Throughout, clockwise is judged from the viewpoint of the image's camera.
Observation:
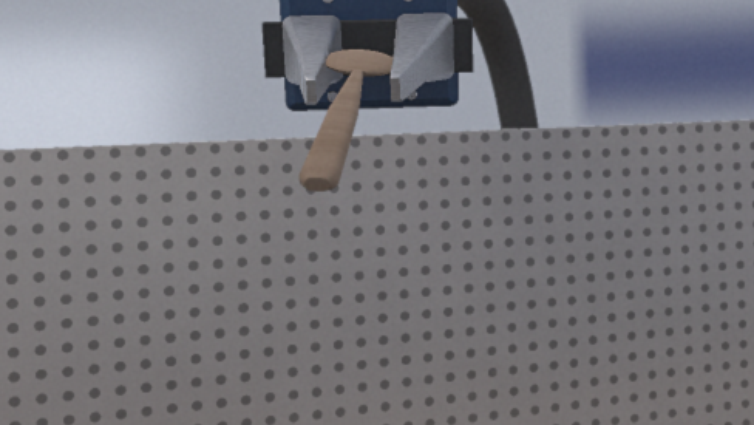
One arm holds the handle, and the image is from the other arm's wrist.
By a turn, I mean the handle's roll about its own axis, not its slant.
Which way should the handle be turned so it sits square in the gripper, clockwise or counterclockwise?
Counterclockwise
